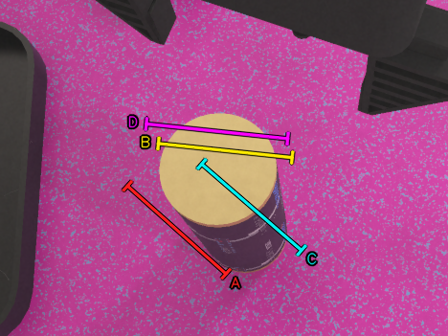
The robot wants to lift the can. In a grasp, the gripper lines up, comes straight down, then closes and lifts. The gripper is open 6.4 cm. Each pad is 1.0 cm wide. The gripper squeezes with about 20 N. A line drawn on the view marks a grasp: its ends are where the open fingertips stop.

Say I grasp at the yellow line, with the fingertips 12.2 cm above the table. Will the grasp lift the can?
Yes.
